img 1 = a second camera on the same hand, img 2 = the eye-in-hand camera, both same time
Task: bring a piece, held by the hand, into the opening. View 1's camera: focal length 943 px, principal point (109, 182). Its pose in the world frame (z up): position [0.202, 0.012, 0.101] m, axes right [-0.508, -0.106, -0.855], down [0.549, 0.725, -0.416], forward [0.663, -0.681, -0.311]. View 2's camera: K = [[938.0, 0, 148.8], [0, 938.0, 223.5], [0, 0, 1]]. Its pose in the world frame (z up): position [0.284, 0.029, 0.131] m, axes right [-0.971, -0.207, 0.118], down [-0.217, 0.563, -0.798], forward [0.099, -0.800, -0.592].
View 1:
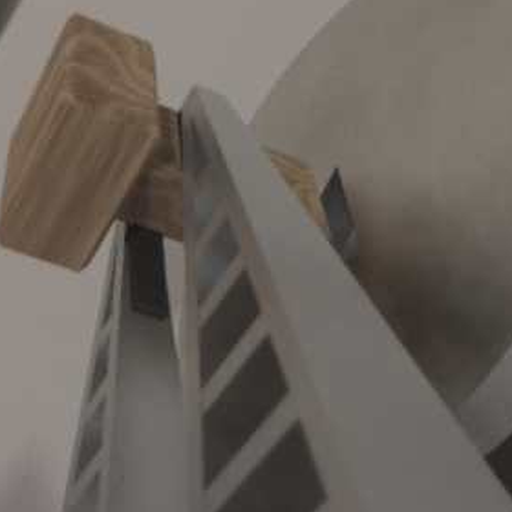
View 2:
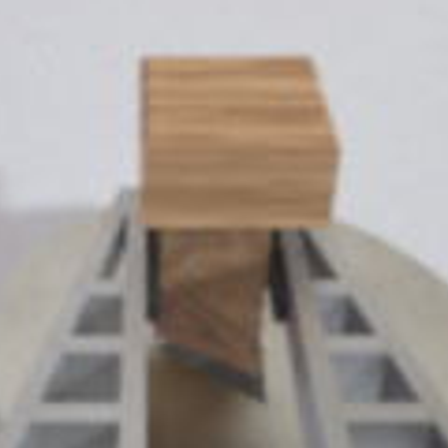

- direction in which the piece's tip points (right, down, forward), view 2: [0.00, 0.81, 0.59]
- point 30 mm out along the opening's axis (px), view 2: (262, 202)
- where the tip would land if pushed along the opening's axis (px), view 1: (314, 231)
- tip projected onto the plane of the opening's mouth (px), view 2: (216, 345)
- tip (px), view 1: (301, 225)
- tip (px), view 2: (219, 335)
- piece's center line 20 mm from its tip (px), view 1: (182, 180)
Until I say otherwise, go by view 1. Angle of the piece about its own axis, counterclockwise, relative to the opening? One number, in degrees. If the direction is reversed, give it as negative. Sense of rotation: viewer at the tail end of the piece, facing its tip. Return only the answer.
+2
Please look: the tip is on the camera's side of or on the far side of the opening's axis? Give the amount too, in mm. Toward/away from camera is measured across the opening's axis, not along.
2 mm to the far side
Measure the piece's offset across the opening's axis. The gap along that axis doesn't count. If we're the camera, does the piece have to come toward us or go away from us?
toward us
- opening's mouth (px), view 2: (227, 355)
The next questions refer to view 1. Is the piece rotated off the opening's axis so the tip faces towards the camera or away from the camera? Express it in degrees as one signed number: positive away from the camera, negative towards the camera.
-3
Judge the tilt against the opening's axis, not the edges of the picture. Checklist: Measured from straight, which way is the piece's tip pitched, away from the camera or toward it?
The tip is pitched 3° toward the camera.
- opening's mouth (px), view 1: (323, 232)
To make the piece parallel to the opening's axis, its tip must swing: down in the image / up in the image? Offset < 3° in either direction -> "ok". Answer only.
down
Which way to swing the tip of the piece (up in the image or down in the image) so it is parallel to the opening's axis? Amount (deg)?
6° down
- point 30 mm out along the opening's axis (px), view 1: (152, 145)
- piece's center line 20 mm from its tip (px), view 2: (225, 235)
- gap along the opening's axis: 2 mm
